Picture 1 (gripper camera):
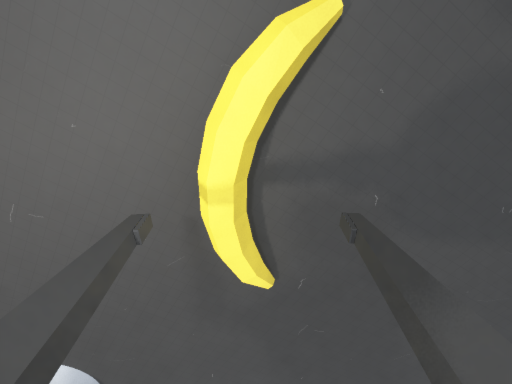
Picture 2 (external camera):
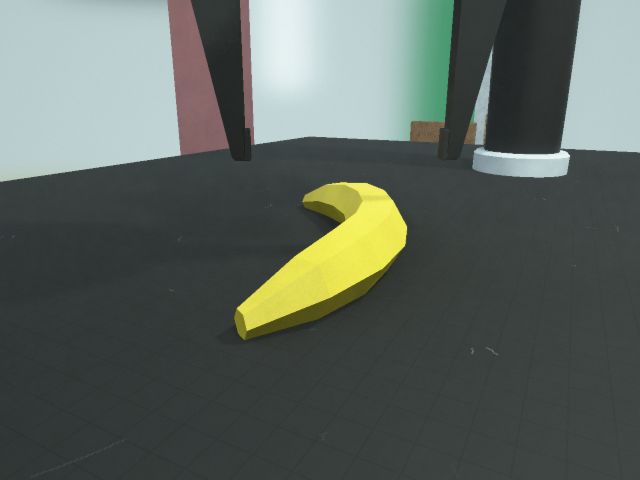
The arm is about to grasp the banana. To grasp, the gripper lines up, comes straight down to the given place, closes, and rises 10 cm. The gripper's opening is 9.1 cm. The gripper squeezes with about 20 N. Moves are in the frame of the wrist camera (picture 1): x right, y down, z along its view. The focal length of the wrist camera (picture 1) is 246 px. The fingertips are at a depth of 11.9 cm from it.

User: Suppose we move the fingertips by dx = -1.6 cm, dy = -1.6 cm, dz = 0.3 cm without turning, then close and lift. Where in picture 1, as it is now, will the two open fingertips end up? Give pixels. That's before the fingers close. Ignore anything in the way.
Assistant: (122, 187) and (306, 186)

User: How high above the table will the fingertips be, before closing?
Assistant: 3.3 cm

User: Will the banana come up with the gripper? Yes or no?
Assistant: No

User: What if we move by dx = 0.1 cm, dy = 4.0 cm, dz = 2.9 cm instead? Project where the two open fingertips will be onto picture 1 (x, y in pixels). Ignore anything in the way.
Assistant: (174, 280) and (325, 279)
